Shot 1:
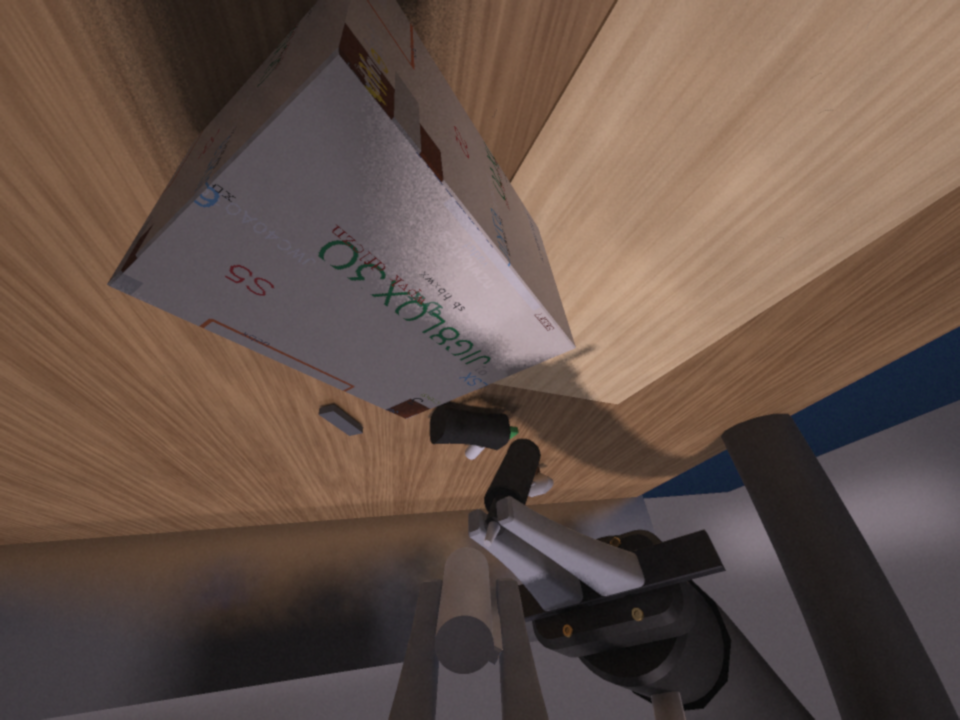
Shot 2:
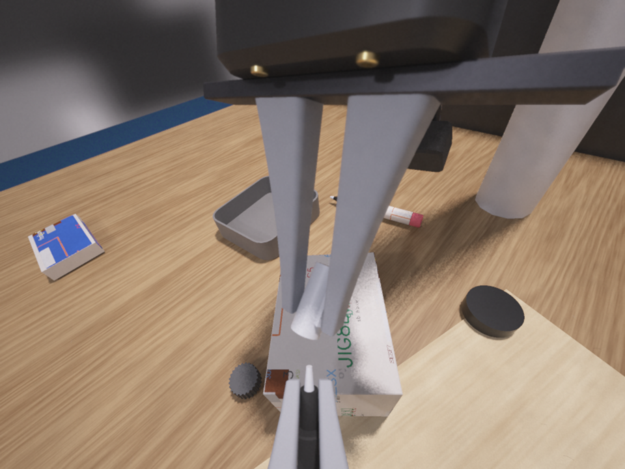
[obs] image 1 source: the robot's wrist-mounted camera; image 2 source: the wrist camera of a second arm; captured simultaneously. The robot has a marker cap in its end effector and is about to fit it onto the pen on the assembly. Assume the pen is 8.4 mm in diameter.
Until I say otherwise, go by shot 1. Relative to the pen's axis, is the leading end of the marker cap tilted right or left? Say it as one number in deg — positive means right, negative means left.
-12
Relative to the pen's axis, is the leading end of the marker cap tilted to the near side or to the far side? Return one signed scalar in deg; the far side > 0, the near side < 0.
17
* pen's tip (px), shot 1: (487, 543)
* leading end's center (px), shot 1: (466, 568)
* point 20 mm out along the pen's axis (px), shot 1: (468, 589)
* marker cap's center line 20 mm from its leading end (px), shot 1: (465, 613)
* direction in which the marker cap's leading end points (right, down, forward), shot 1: [-0.02, -0.01, 1.00]
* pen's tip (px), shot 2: (309, 366)
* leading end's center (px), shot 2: (304, 332)
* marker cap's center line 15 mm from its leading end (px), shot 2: (317, 299)
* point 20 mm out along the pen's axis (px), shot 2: (309, 318)
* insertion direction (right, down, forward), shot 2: [0.00, 1.00, -0.06]
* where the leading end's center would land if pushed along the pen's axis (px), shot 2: (304, 364)
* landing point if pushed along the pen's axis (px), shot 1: (479, 539)
